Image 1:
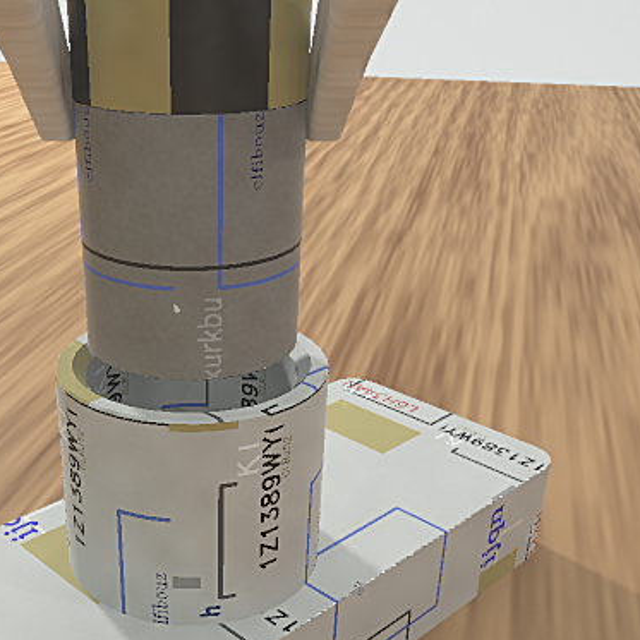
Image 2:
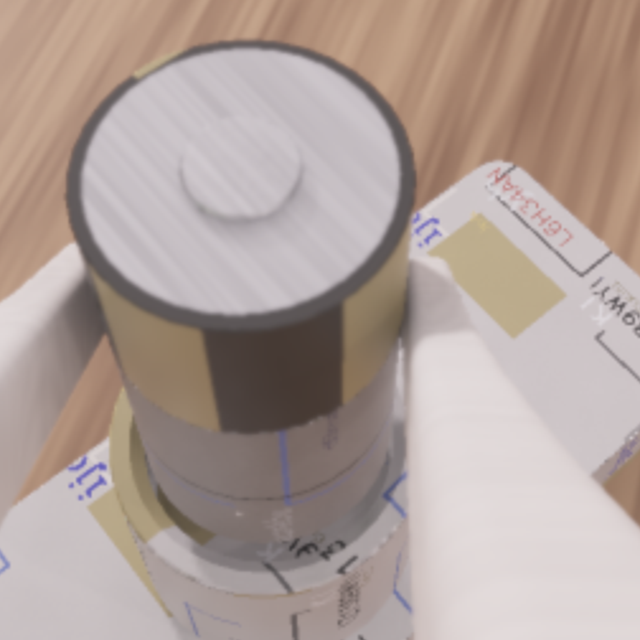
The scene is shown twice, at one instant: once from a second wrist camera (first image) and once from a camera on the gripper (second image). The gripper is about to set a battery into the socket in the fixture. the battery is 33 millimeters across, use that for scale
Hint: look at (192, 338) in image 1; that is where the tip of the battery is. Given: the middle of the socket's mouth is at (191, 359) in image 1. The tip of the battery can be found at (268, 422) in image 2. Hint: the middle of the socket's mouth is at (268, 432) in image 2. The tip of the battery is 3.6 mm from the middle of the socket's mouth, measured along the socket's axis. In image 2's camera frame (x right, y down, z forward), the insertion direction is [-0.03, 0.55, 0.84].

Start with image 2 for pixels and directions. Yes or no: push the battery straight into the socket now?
Yes. It's lined up and straight, so slide it straight in.
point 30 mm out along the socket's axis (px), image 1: (190, 170)
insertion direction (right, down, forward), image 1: [0.00, 0.89, 0.46]
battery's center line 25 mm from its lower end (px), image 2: (259, 340)
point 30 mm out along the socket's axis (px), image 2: (258, 335)
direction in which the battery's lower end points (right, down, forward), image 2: [-0.03, 0.55, 0.84]
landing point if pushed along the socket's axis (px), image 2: (269, 432)
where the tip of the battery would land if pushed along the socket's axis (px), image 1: (192, 359)
